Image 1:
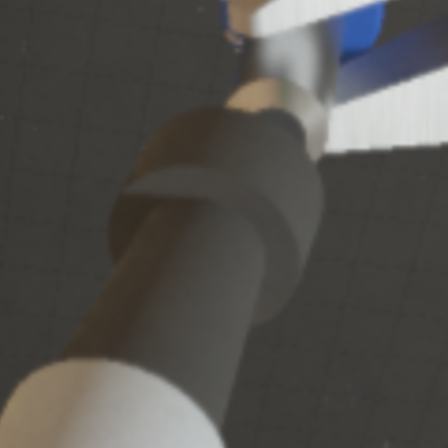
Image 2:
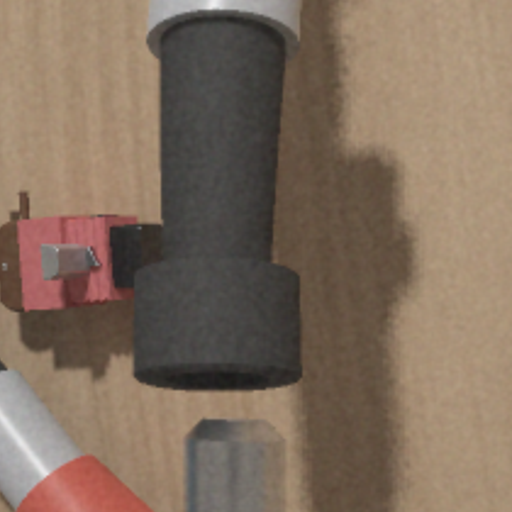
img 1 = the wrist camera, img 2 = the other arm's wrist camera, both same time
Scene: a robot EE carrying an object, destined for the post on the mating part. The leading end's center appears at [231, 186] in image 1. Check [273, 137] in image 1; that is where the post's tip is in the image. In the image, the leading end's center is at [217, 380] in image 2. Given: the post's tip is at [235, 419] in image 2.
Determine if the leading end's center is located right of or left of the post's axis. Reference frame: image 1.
left

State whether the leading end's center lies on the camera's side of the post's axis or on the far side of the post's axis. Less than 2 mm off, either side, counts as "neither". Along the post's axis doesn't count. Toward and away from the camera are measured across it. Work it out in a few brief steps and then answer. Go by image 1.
Image 1: leading end at [231, 186], post at [273, 137]
Image 2: leading end at [217, 380], post at [235, 419]
Let g be the gap along the axis, d the offset away from image 1's camera, and s the offset to the right in image 1
s ≈ -2.8 mm
In image 1 it looks 5.3 mm out along the axis: 0.45 g + 0.89 d + 0.02 s = 5.3
In image 2 it looks 4.0 mm out along the axis: 1.0 g + 0.02 d - 0.03 s = 4.0
Solving: g = 3.8 mm, d = 4.1 mm
Answer: far side

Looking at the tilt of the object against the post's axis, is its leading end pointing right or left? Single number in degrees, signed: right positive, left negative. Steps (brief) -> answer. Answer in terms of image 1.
Leading end at [231, 186]
30 mm back along its center line: [143, 385]
If it were straight, that would be at [189, 364]
The difference has a component of 41.4 px left
At about 12.58 px/mm, that's 41.4 / 12.58 = 3.3 mm
Its rear end leans asin(3.3 / 30) = 6° that way, so its leading end points right
Answer: 6

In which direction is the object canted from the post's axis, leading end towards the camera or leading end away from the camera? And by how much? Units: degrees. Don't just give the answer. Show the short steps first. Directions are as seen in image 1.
If it were straight, the object would be seen about 29° from end-on
It's seen about 36° from end-on
Its rear end leans 36 - 29 = 7° away from the camera, so its leading end points towards the camera
Answer: towards, 7°
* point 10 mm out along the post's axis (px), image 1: [262, 187]
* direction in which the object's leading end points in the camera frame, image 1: [0.12, -0.49, 0.86]
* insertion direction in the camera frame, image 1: [-0.01, -0.42, 0.91]
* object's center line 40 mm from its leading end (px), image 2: [223, 30]
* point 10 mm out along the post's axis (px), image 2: [236, 319]
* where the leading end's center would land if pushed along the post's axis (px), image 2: [216, 417]
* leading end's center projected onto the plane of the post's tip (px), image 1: [236, 167]

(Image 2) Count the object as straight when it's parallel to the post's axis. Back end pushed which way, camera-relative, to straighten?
Toward the camera.

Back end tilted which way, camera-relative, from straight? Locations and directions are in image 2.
Away from the camera.
